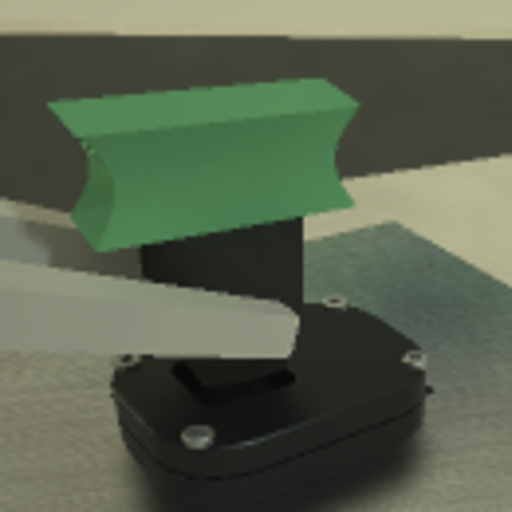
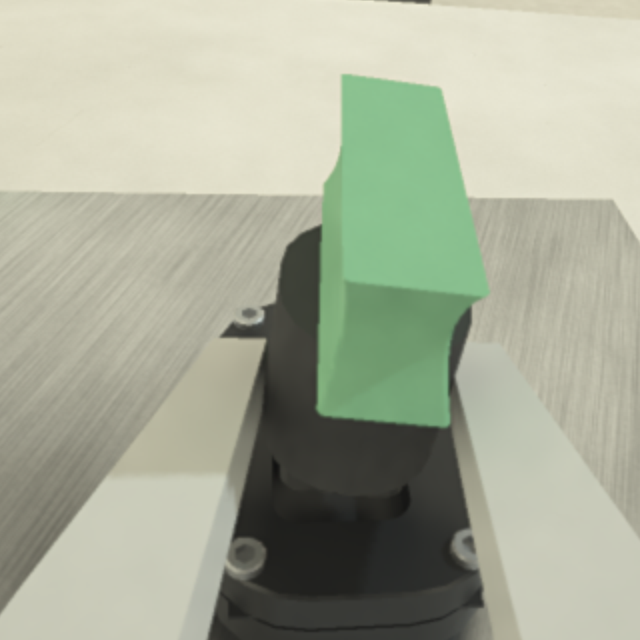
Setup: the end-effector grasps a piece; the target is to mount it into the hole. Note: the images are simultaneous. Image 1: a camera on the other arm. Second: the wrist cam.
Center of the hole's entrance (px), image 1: [233, 373]
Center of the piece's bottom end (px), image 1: [231, 357]
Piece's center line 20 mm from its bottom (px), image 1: [224, 257]
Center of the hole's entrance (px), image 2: [339, 464]
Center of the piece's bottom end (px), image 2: [340, 447]
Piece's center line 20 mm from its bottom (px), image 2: [364, 337]
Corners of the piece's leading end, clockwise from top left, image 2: [287, 401], [392, 411], [399, 499], [281, 489]
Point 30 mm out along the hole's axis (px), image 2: [355, 294]
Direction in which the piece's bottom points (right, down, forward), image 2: [-0.17, 0.83, 0.53]
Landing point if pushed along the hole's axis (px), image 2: [338, 464]
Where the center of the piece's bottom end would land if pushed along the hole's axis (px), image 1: [233, 373]
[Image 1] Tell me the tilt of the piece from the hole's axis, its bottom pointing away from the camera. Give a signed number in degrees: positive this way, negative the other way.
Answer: 5
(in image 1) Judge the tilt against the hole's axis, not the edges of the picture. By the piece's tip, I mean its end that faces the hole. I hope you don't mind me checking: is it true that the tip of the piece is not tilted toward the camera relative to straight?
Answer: Yes
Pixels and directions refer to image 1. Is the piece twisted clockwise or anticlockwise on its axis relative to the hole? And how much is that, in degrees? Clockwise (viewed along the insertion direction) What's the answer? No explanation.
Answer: 4 deg clockwise
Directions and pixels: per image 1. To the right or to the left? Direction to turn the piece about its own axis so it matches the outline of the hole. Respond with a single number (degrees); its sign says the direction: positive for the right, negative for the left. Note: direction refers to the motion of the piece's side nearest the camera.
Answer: 4
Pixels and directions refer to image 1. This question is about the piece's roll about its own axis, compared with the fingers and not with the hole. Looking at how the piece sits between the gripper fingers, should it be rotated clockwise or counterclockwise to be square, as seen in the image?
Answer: Clockwise
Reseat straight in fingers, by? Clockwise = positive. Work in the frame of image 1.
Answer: +2°
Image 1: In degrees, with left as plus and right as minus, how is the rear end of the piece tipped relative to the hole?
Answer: -2°
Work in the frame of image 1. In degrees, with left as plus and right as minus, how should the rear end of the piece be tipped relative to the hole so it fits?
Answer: +2°
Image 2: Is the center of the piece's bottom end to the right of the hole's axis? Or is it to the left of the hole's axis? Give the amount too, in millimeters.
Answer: 0 mm
